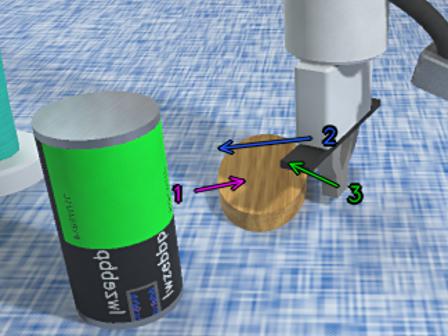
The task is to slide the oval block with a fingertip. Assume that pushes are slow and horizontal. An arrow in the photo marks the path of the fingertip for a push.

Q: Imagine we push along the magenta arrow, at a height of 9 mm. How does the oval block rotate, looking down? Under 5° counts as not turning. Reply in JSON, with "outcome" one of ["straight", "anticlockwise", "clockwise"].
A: {"outcome": "straight"}
